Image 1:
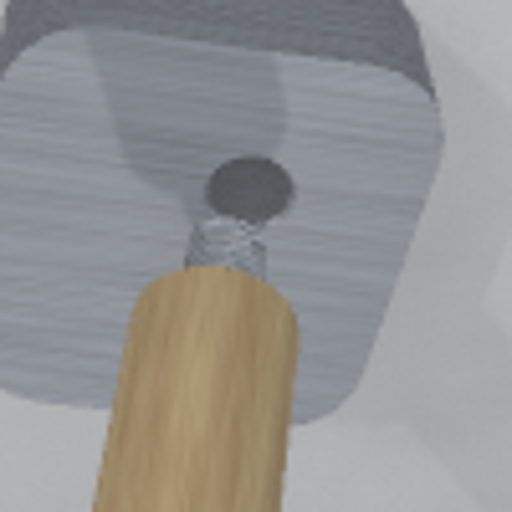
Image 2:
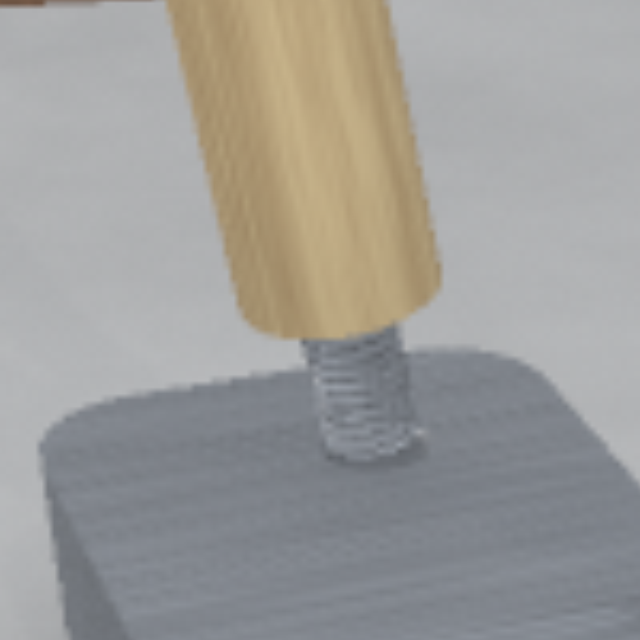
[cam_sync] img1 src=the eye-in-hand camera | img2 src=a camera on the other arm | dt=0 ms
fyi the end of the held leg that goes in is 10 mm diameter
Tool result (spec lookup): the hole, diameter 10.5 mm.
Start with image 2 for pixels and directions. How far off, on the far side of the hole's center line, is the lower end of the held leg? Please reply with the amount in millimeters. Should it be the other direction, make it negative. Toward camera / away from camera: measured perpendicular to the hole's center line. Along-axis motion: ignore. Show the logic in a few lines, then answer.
Image 2: tip at (372, 434), hole at (376, 444)
Image 1: tip at (227, 246), hole at (249, 194)
Let g be the gap along the axis, d the offset away from image 2's camera, and s the offset to the right in image 2
s ≈ -0.3 mm
In image 2 it looks 1.0 mm out along the axis: 0.9 g + 0.44 d = 1.0
In image 1 it looks 6.1 mm out along the axis: 0.6 g - 0.67 d + 0.43 s = 6.1
Solving: g = 3.9 mm, d = -5.8 mm
=> -5.8

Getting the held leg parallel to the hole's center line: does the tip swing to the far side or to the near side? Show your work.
If it were straight, the held leg would be seen about 64° from end-on
It's seen about 61° from end-on
Its tail end leans 64 - 61 = 3° to the near side, so its tip points to the far side
=> Near side

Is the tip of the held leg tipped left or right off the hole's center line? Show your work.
Tip at (372, 434)
30 mm back along its center line: (311, 158)
If it were straight, that would be at (352, 146)
The difference has a component of 41.4 px left
At about 10.71 px/mm, that's 41.4 / 10.71 = 3.9 mm
Its tail end leans asin(3.9 / 30) = 7° that way, so its tip points right
=> Right

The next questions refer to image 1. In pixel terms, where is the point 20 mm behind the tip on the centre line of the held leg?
(210, 353)

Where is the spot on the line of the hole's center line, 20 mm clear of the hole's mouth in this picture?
(259, 298)

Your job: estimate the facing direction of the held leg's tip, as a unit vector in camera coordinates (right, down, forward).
[0.14, -0.66, 0.73]

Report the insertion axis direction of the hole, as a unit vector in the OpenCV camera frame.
[0.00, -0.67, 0.74]

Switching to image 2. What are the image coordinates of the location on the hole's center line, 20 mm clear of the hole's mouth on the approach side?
(363, 262)

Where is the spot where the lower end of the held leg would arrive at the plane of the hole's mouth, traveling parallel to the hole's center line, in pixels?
(375, 469)

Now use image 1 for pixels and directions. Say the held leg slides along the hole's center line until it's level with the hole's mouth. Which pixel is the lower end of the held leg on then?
(225, 227)

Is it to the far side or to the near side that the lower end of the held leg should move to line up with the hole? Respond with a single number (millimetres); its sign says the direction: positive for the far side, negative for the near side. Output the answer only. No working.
-4.7

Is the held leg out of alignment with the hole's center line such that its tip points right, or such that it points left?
Right

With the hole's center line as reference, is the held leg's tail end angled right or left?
Left
